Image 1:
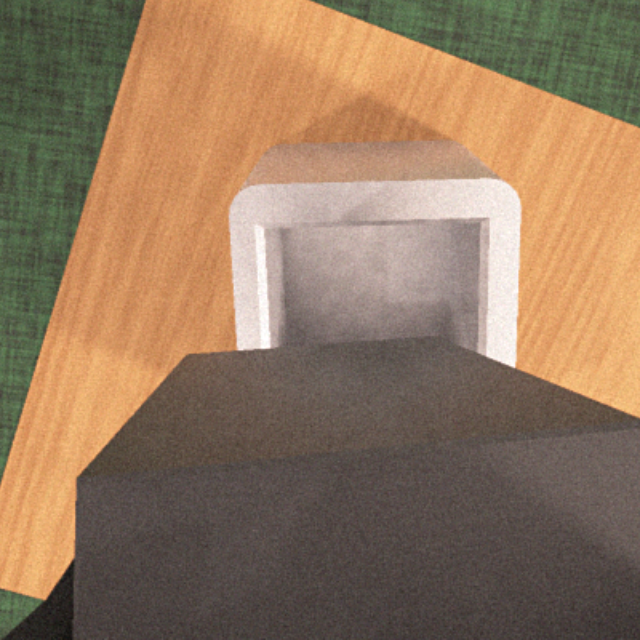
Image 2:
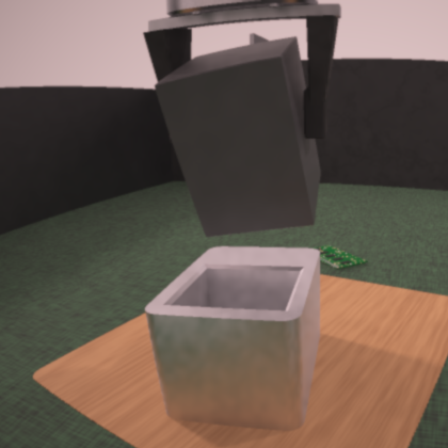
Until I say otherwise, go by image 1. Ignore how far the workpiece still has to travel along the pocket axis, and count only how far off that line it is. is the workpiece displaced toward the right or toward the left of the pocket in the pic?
toward the left
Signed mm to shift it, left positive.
-14.1 mm
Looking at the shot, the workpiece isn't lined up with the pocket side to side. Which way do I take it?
Right
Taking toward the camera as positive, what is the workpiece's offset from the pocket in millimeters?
-12.0 mm
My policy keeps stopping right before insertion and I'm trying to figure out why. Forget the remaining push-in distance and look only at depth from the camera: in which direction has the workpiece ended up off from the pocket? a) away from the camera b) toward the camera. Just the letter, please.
a
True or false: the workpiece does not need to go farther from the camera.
True
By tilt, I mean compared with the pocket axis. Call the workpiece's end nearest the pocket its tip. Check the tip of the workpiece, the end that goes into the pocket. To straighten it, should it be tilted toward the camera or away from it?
Toward the camera
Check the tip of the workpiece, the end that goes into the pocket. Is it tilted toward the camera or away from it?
Away from it
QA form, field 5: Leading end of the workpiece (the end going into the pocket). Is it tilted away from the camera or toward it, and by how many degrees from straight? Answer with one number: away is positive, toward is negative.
21°
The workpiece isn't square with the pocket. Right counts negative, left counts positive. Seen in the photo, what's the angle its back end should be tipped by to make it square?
8°
